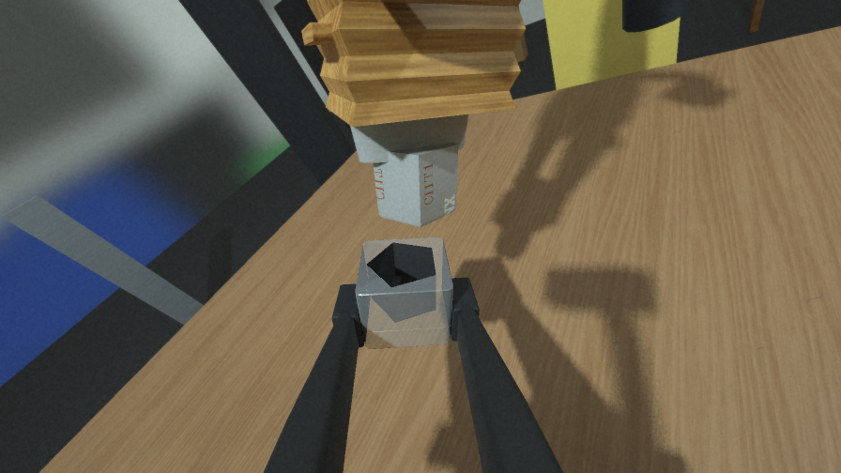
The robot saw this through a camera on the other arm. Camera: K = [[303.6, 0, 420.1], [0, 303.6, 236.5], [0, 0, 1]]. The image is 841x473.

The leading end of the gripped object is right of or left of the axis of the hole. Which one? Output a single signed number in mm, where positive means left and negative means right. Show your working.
Leading end at (416, 209), hole at (403, 262)
Gap along the axis ≈ 26.0 mm
Pushed straight in, it lands at (418, 269)
Its miss has a component of 14.6 px right
Scale that way ≈ 2.57 px/mm
Offset = 14.6 / 2.57 = 5.7 mm
Answer: -5.7
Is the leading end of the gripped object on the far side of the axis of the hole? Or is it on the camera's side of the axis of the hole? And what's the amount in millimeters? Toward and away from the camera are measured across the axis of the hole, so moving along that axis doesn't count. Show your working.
Leading end at (416, 209), hole at (403, 262)
Gap along the axis ≈ 26.0 mm
Pushed straight in, it lands at (418, 269)
Its miss has a component of 7.6 px towards the camera
Scale that way ≈ 1.64 px/mm
Offset = 7.6 / 1.64 = 4.6 mm
Answer: camera's side, 4.6 mm
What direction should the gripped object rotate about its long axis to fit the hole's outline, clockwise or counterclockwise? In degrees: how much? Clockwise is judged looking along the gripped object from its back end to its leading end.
clockwise, 20°
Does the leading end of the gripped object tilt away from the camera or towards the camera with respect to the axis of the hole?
towards
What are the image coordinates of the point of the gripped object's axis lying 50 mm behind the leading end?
(409, 29)
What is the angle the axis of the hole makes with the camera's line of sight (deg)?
51°
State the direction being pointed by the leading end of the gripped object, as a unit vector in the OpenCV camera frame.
[0.03, 0.86, 0.51]
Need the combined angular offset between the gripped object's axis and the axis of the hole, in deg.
4°
